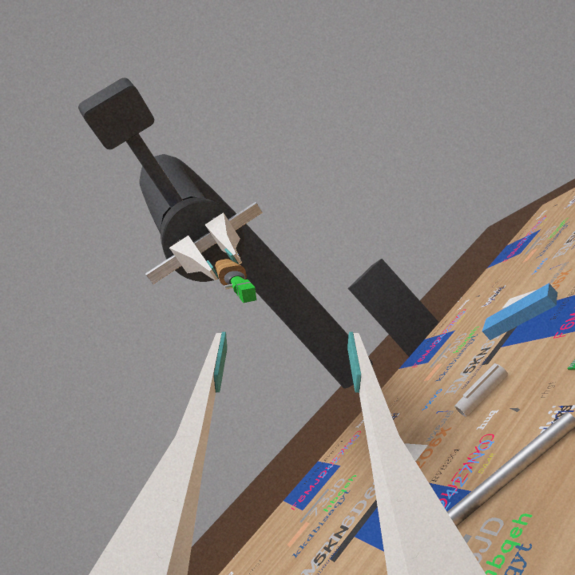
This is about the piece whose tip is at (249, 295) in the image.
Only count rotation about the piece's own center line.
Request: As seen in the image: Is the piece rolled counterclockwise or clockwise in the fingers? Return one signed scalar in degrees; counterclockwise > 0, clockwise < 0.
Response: -24
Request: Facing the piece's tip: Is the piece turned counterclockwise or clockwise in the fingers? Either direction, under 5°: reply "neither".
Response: clockwise
